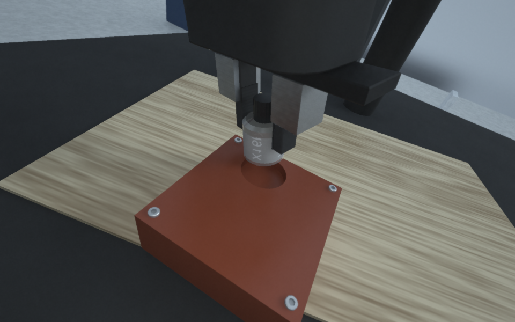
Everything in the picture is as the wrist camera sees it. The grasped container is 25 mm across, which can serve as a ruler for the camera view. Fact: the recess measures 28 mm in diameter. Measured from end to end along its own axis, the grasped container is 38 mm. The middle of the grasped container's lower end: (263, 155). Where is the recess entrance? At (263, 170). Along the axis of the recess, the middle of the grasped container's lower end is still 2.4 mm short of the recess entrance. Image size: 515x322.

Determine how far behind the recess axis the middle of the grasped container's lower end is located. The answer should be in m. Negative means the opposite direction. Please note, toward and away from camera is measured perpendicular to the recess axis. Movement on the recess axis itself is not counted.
0.0109

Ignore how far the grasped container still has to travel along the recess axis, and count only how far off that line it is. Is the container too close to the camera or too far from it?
Too far
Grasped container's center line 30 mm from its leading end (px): (264, 112)
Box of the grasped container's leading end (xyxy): [247, 146, 280, 166]
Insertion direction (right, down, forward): [-0.22, 0.73, 0.64]
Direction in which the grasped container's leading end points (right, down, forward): [0.00, 0.78, 0.63]
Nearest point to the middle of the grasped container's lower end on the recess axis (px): (264, 168)
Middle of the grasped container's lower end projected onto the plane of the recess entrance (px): (262, 158)
